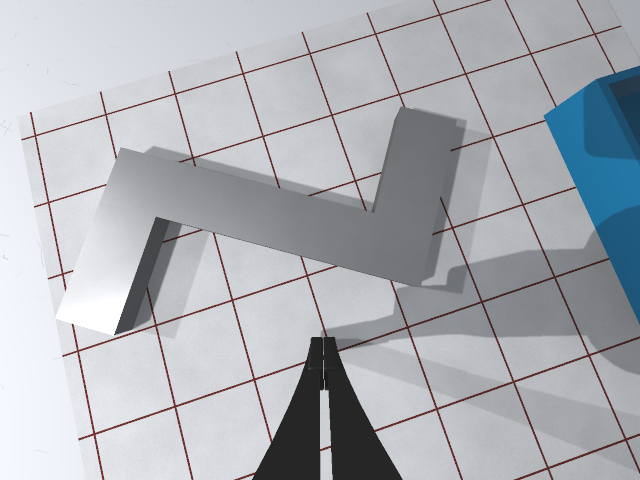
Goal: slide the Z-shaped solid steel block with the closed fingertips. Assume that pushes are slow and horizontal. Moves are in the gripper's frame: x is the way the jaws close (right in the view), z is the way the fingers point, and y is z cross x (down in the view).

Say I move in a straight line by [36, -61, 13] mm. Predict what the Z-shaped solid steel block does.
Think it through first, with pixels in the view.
The push goes from [323, 346] to [389, 219].
In the view, it goes mostly up.
The center of mass is at [267, 217].
The push's line passes right of the center of mass.
Pushing up, right of the center of mass, turns it counterclockwise.
Answer: It slides, and turns counterclockwise by about 15° (seen from above).
